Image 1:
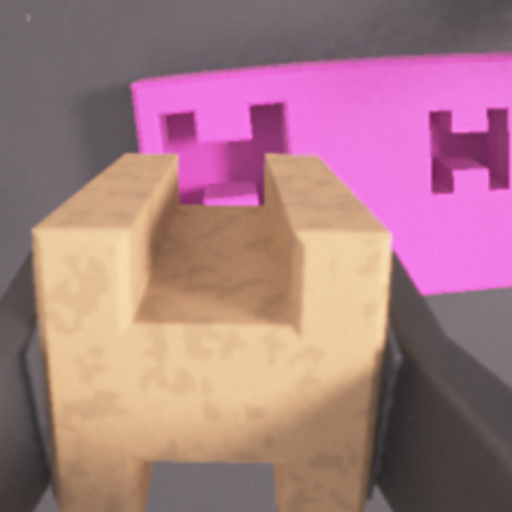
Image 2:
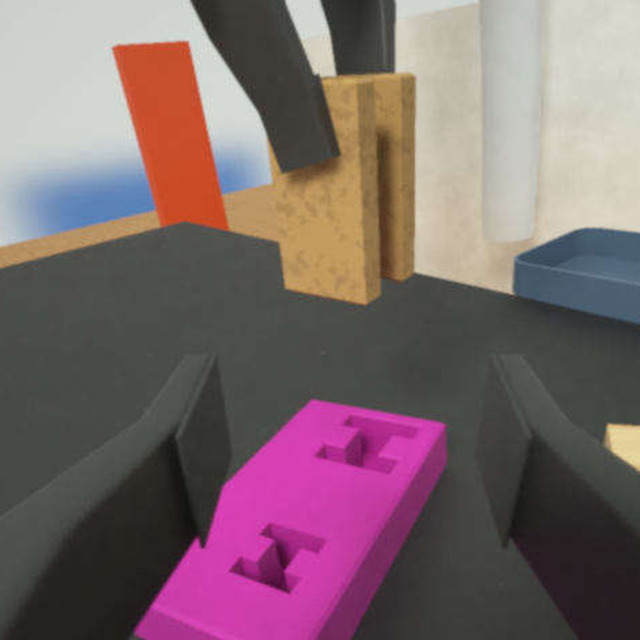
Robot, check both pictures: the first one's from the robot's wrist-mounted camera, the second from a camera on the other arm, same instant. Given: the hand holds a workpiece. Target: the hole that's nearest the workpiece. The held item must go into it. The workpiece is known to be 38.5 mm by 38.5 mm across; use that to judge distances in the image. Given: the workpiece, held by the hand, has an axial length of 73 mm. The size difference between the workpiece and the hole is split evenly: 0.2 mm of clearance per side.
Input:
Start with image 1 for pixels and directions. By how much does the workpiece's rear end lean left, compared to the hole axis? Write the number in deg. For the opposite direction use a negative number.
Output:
0
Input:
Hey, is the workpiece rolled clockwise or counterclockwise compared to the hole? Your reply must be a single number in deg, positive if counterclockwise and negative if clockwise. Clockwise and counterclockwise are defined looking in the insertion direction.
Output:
-6
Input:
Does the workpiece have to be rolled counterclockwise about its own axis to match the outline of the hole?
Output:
Yes
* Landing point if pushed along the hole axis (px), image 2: x=368, y=438
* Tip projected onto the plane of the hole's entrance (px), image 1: x=224, y=172
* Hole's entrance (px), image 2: x=368, y=440
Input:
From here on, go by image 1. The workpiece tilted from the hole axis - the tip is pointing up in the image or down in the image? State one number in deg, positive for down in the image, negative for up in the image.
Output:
3
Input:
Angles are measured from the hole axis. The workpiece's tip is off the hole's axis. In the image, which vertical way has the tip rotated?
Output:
Down
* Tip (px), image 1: x=221, y=244
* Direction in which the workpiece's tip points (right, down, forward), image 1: [0.03, -0.31, 0.95]
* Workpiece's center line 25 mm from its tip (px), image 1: x=218, y=278
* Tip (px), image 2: x=351, y=283
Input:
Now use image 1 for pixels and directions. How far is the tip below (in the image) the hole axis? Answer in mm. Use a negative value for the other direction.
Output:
1
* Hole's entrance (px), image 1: x=227, y=170
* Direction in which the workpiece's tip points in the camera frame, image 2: [0.05, 0.85, 0.53]
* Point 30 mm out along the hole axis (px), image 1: x=227, y=191
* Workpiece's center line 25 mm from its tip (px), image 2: x=347, y=221
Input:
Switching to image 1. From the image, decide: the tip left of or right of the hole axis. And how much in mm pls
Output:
1 mm left
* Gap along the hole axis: 79 mm
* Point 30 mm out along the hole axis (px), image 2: x=362, y=386
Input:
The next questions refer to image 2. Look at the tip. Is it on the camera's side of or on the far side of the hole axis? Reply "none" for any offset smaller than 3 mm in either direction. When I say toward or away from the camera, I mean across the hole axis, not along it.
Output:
none
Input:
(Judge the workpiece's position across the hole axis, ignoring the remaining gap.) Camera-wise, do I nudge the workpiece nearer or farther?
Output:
nearer
